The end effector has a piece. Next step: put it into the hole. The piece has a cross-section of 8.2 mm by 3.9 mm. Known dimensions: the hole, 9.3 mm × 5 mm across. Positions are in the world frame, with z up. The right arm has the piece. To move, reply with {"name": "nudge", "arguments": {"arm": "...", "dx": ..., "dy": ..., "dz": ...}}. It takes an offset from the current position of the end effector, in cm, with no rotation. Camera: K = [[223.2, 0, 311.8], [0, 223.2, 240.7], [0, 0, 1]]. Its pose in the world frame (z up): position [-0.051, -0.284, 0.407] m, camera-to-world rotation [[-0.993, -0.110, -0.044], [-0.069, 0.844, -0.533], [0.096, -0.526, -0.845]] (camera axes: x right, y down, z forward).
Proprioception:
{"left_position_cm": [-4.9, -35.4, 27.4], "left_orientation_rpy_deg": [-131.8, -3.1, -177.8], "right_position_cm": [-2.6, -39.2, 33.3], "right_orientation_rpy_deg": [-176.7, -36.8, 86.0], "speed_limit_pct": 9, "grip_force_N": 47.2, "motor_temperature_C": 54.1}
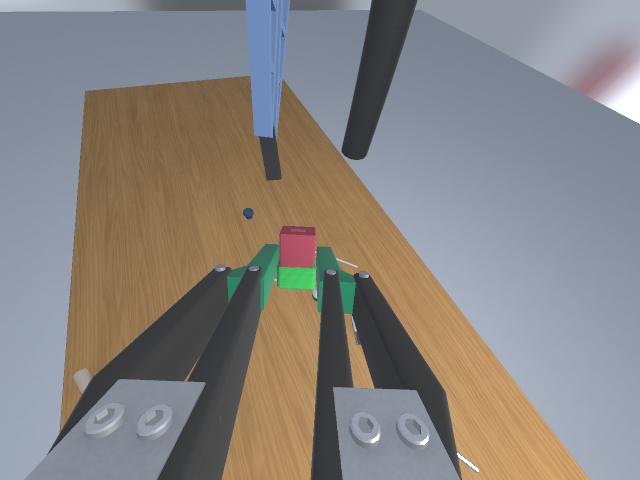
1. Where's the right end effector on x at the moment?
-2.6
